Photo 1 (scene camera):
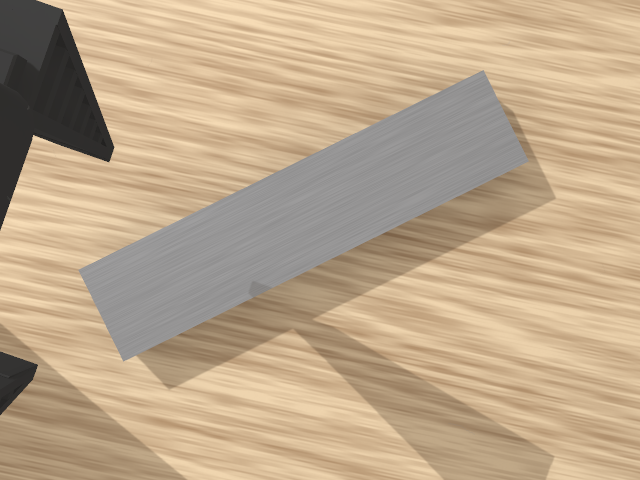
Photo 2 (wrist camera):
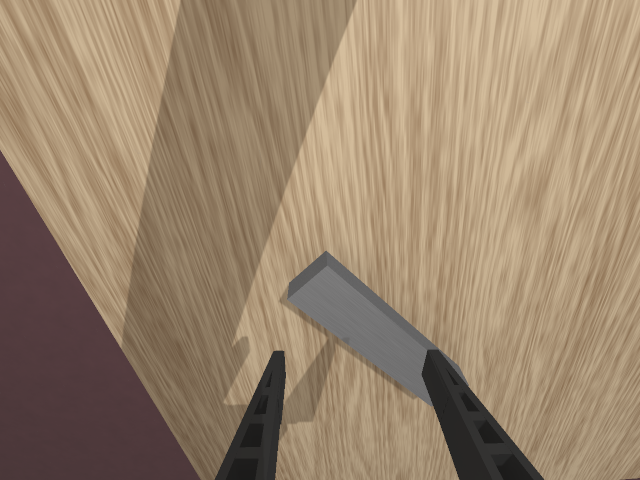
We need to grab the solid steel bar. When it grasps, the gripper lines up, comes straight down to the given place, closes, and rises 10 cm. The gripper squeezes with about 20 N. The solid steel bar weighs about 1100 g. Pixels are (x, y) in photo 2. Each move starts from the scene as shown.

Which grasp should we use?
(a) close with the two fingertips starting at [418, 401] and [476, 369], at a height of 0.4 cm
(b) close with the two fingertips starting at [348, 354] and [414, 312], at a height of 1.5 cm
(b)
